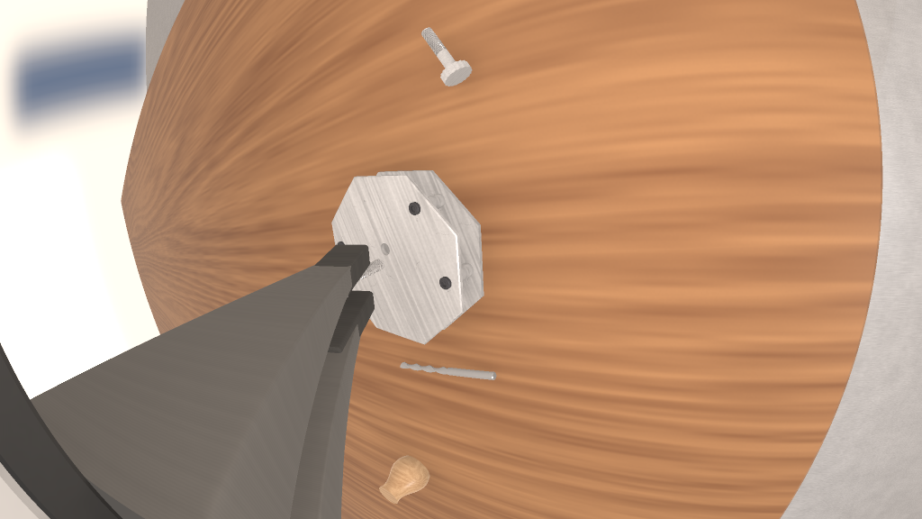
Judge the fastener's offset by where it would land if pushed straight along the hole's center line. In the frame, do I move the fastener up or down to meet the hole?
up

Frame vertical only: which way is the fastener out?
Toward the bottom

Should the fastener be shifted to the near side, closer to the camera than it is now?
No

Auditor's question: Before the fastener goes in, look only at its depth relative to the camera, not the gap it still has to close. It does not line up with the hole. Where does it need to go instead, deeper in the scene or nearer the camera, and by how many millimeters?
Deeper in the scene, 3.2 mm

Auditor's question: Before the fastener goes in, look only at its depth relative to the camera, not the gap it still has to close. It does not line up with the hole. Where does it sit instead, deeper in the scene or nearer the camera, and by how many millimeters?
Nearer the camera, 3.2 mm
